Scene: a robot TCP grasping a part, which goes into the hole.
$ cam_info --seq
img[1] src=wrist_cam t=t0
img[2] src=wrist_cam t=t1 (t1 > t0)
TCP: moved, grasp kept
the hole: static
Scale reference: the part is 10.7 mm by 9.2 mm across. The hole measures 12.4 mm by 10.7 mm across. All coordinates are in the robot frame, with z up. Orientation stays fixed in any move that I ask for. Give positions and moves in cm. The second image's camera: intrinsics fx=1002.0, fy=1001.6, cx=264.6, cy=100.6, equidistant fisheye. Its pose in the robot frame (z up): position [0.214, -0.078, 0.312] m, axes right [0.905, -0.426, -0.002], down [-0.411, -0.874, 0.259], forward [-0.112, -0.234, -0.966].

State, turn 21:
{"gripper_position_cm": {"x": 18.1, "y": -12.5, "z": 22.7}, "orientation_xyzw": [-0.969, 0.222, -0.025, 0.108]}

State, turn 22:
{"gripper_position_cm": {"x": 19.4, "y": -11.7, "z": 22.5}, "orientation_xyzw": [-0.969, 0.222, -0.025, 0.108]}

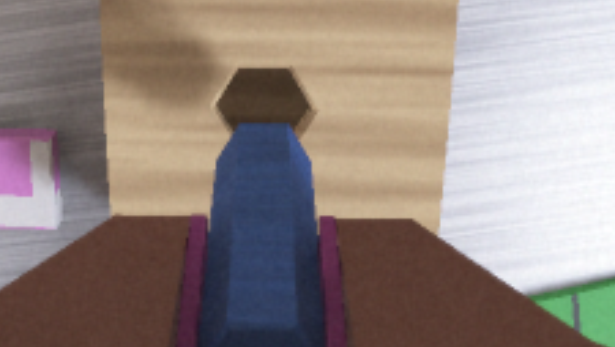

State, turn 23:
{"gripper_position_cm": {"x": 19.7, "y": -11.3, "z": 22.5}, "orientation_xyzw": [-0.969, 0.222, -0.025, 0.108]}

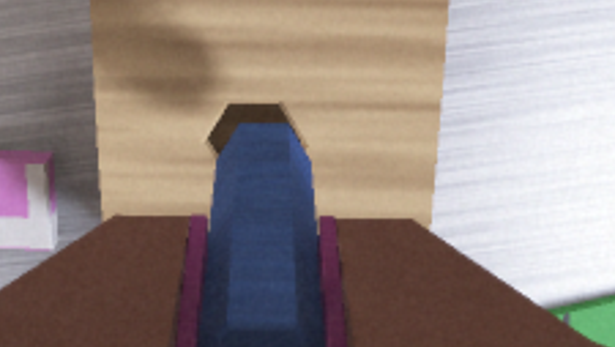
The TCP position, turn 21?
{"x": 18.1, "y": -12.5, "z": 22.7}
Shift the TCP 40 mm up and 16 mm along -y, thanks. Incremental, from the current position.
{"x": 0.0, "y": -1.6, "z": 4.0}
